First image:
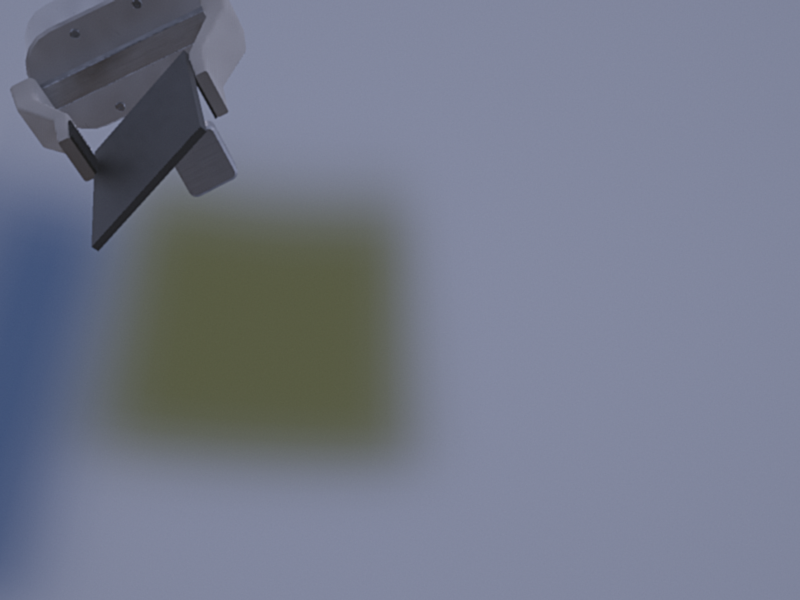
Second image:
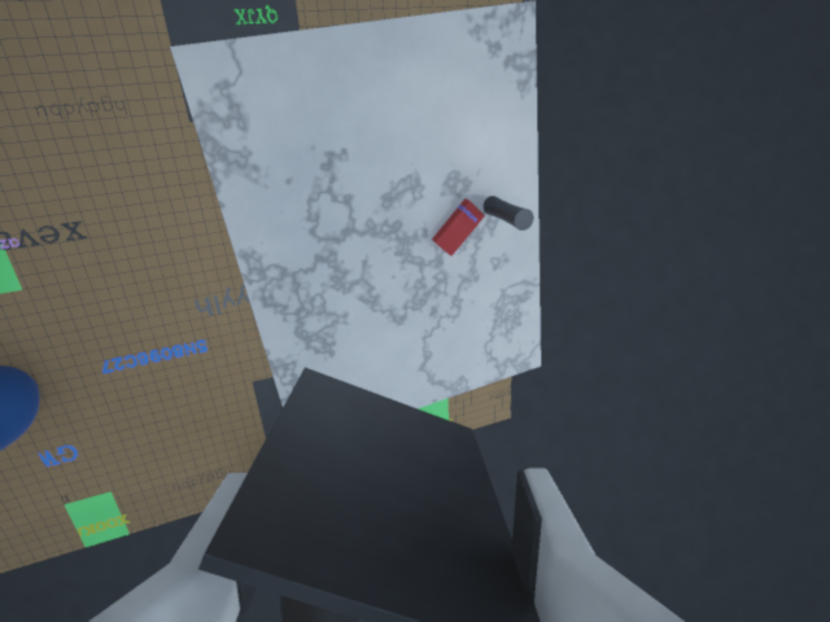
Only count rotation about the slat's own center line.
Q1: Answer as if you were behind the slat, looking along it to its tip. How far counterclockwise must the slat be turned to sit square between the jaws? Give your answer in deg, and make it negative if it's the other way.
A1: +23
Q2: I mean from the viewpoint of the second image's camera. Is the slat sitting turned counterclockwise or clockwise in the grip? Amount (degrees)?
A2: clockwise, 23°
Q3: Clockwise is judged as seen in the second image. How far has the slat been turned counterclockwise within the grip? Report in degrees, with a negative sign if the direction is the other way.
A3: -23
